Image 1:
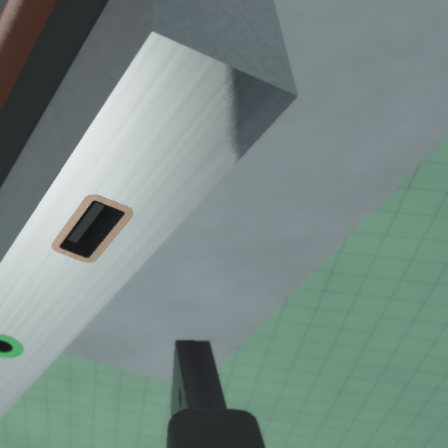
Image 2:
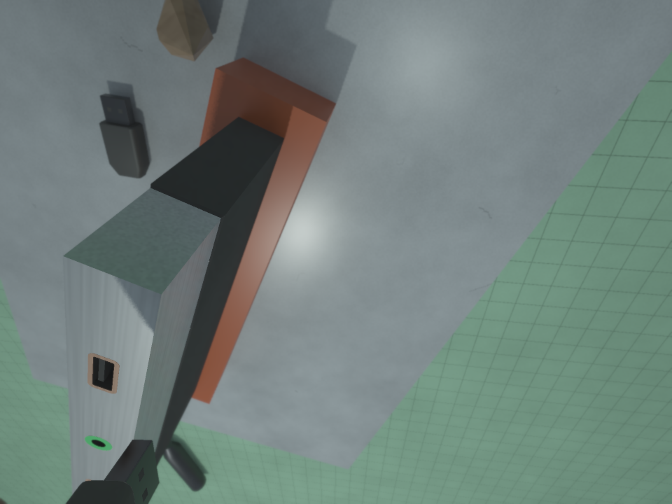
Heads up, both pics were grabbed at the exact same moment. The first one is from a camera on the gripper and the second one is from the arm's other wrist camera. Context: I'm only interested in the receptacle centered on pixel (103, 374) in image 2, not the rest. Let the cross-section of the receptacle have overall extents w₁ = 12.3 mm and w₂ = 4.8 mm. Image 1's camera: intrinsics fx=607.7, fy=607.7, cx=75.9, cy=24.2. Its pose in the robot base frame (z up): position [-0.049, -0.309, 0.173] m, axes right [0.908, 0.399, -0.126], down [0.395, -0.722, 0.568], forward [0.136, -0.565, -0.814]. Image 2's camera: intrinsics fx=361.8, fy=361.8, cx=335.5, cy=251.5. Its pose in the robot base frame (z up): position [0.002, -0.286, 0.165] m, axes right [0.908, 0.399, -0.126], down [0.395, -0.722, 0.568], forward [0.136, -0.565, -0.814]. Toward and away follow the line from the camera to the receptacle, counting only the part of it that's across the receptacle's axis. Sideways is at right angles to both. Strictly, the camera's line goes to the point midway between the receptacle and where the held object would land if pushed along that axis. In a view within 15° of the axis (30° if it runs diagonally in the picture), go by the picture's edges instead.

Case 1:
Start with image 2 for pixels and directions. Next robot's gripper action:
Tilt the gripped USB plug's rear end 5° right and 19° farther from the camera, pivoting on its tip. Twist it 24° clockwise, as seen from its rear end. Shift the gripped USB plug 18.3 mm left and 1.2 mm closer to the camera. Then guide it straight in.
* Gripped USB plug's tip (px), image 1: [189, 376]
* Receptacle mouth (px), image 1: [90, 230]
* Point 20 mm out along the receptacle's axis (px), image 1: [71, 381]
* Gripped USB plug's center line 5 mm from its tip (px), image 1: [196, 410]
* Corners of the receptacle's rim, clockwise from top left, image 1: [93, 199], [126, 212], [88, 258], [58, 247]
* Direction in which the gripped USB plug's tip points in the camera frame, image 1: [0.01, -0.28, 0.96]
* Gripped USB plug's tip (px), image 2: [146, 461]
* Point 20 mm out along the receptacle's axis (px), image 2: [33, 464]
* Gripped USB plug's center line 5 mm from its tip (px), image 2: [134, 481]
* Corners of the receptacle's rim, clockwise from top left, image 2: [93, 355], [114, 363], [112, 391], [92, 384]
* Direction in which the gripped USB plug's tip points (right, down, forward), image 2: [0.01, -0.28, 0.96]
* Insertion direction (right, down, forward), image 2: [0.13, -0.57, 0.81]
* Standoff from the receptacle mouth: 12.3 mm
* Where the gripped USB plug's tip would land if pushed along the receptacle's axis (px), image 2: [174, 409]
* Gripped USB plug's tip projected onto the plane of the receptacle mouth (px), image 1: [187, 289]
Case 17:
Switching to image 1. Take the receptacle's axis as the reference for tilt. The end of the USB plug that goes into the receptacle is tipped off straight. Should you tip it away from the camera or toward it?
toward
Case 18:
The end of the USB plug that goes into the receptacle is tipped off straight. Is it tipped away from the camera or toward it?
away
